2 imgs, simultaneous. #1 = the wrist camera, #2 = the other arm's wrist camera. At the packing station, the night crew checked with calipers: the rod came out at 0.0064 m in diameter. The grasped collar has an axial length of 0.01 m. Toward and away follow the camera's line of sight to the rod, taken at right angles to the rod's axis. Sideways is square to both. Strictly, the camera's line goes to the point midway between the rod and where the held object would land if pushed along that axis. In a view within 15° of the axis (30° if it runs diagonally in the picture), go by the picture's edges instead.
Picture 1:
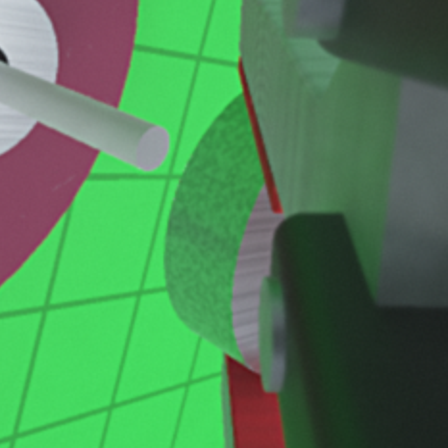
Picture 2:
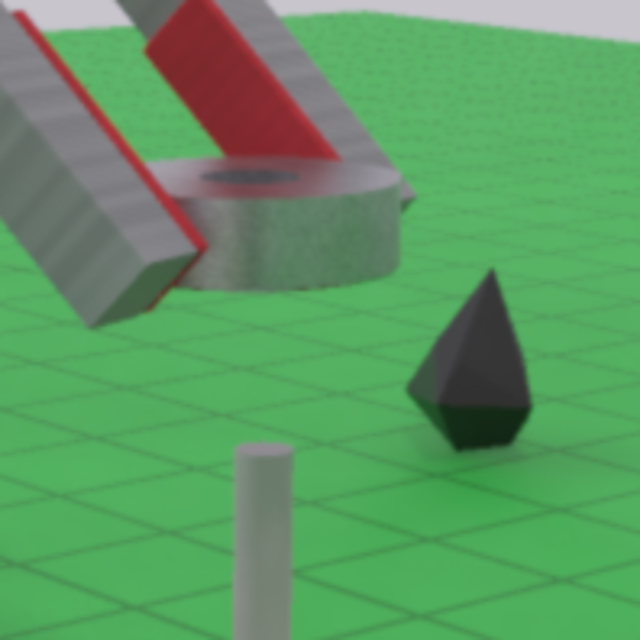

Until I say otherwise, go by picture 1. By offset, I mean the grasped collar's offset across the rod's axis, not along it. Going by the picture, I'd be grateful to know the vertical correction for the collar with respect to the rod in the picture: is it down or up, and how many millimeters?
Up, 1.1 mm

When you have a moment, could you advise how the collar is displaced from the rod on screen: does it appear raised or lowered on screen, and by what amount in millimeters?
Lowered, 1.1 mm

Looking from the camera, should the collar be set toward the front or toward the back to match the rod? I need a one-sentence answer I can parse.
It should be set toward the back.

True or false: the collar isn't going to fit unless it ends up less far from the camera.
False
